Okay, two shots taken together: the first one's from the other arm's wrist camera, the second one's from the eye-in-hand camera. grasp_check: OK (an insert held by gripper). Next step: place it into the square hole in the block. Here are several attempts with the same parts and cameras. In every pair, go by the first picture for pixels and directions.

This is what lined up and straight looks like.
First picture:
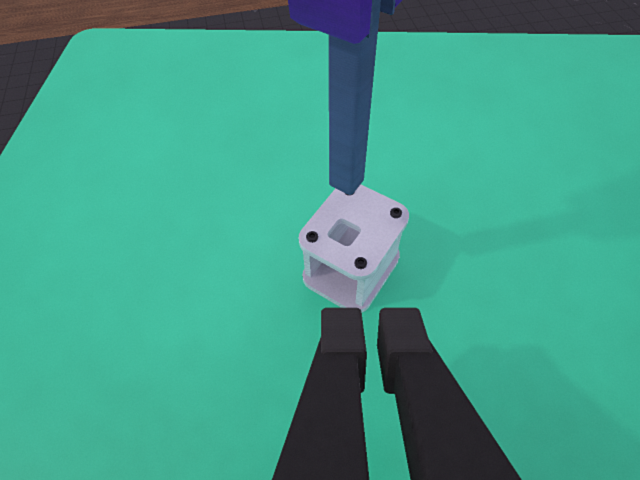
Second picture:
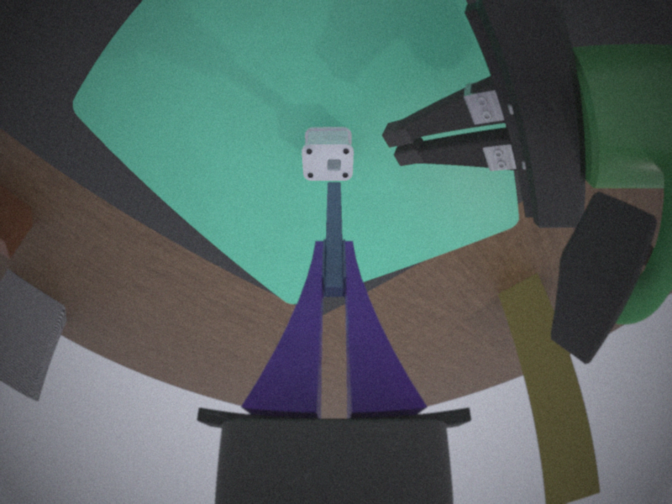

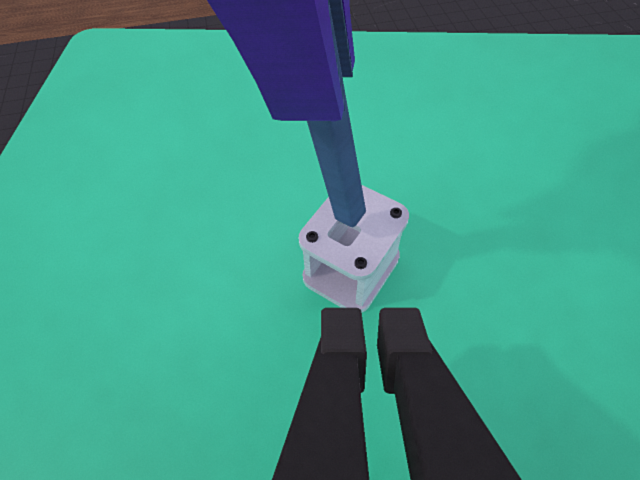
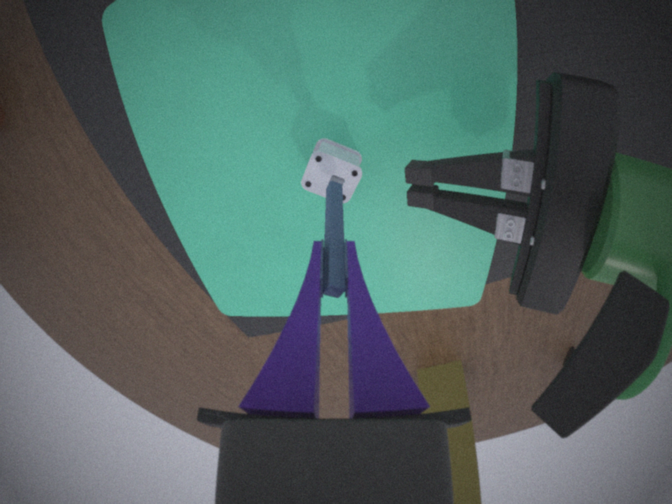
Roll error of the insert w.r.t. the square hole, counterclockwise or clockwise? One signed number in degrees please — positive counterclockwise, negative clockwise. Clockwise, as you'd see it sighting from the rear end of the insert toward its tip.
-2
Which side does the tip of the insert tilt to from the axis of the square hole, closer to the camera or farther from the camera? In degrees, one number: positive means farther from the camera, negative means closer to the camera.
3
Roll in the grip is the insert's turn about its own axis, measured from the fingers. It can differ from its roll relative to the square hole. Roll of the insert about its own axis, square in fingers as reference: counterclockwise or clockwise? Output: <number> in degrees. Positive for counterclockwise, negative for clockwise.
-24
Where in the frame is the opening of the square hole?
(344, 232)

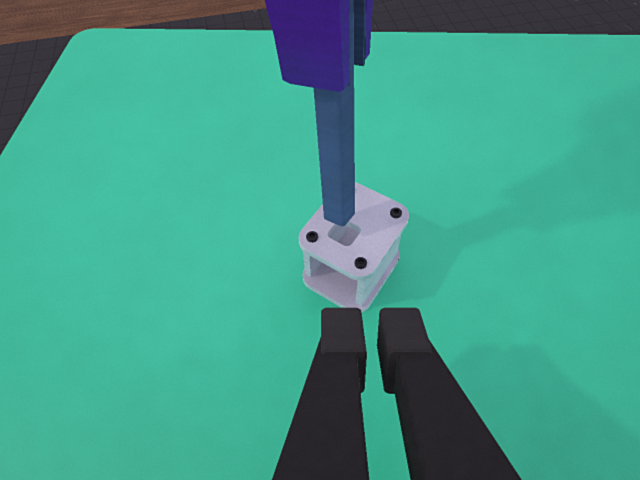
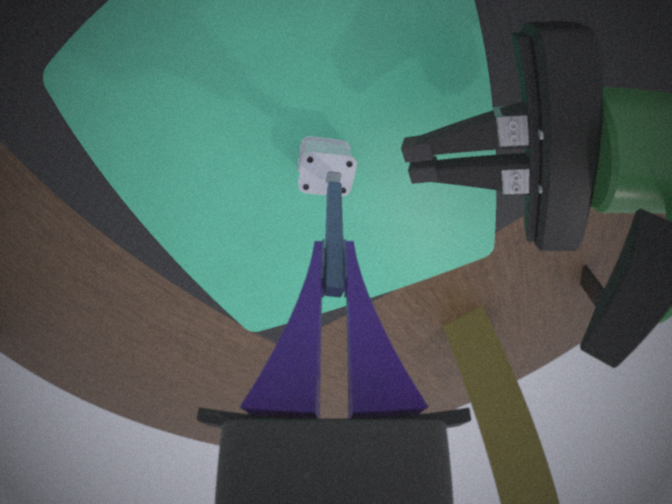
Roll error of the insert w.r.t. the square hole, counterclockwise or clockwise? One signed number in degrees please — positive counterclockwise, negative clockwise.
0
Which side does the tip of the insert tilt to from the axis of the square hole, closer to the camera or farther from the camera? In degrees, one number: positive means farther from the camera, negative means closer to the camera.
-8
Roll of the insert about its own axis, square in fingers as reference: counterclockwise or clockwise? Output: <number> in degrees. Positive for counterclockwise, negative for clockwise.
-10
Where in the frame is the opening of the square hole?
(344, 232)

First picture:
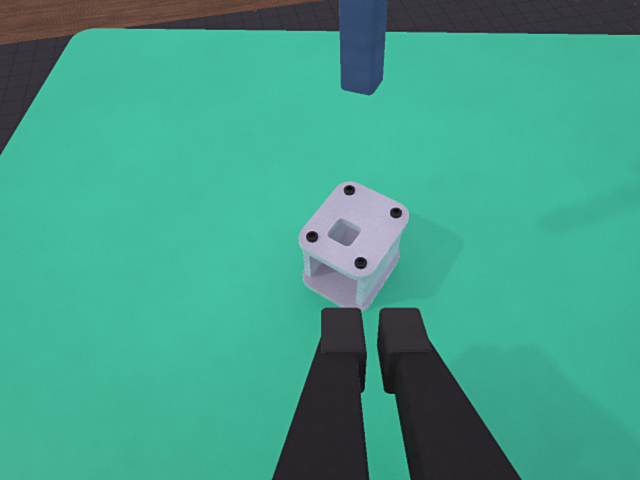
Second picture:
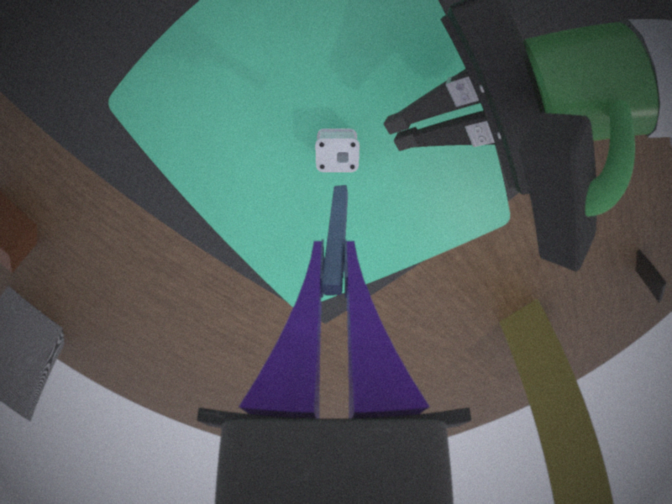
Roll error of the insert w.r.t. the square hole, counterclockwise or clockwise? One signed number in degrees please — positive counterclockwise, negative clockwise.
9
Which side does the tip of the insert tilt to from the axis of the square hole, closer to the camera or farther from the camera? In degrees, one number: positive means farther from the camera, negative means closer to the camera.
-6
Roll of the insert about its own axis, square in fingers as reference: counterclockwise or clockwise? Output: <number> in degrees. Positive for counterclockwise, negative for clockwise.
9
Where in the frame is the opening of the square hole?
(344, 232)
